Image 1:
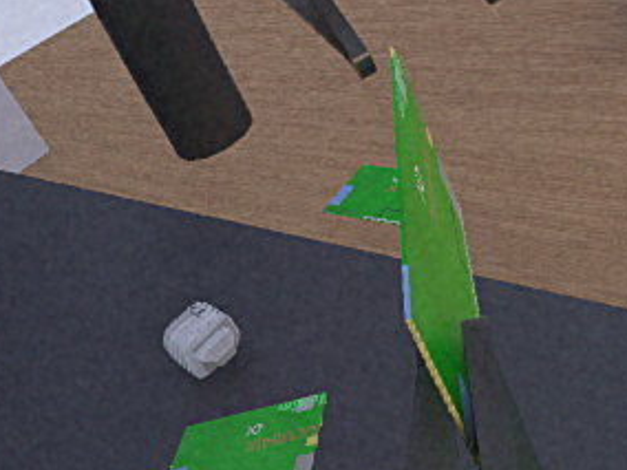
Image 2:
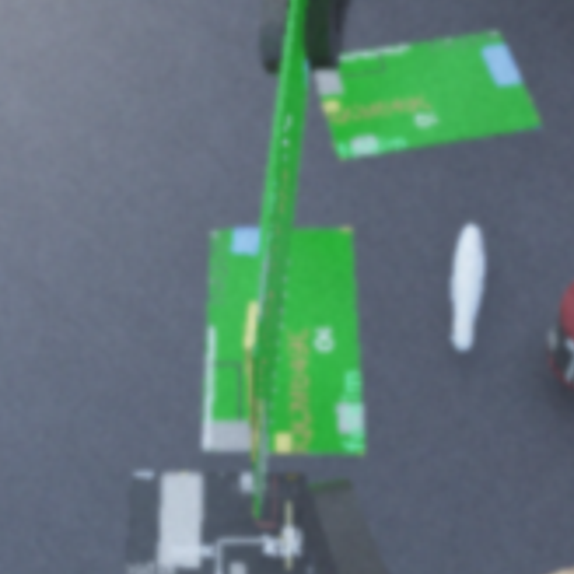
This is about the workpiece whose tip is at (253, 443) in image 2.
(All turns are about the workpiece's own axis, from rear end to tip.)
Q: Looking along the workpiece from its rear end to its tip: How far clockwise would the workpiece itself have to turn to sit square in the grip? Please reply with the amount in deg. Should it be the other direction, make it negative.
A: 13
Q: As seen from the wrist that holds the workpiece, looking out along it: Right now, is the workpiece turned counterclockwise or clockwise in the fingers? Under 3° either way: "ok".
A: Counterclockwise
